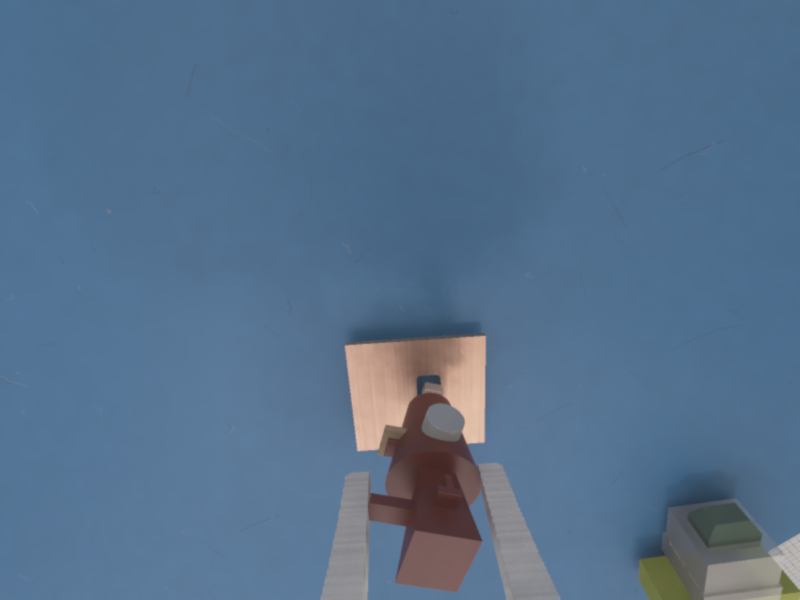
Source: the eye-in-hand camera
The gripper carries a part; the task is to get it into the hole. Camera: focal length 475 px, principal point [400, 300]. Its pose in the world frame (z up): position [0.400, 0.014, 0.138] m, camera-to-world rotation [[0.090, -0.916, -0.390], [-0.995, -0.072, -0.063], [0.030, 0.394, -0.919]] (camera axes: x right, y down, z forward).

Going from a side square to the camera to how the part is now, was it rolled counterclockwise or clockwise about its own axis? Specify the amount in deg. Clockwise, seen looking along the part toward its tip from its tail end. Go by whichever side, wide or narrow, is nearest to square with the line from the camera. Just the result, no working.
Clockwise, 17 deg

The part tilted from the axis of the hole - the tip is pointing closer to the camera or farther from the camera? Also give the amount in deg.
Closer, 6 deg

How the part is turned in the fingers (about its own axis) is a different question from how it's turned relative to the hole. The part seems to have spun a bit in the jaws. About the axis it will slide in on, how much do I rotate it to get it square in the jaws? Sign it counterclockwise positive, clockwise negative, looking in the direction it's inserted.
16°

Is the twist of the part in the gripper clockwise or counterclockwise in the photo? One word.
clockwise

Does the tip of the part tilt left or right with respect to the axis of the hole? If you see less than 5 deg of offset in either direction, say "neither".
neither

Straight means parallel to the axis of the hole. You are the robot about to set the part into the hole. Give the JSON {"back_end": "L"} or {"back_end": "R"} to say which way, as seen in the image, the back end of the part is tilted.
{"back_end": "L"}

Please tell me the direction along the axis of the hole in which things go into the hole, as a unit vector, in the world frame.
[0.00, 0.00, -1.00]

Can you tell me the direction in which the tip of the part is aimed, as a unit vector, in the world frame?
[0.11, -0.04, -0.99]

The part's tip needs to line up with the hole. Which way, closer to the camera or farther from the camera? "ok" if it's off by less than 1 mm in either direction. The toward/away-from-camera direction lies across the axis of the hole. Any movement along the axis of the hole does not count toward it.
ok

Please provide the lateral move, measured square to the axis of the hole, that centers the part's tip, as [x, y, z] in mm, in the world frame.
[0.2, -0.2, 0.0]

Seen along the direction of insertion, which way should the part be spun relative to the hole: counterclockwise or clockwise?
It should be spun counterclockwise.

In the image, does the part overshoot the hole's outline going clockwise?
Yes.

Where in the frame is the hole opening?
[429, 394]

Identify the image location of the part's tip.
[428, 398]

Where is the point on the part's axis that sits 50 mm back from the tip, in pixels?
[435, 539]

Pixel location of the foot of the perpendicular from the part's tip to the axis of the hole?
[429, 397]

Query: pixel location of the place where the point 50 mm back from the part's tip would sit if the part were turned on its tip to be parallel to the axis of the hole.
[447, 523]

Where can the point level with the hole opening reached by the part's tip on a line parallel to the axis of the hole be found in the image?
[428, 395]

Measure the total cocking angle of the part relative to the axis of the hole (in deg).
7 deg
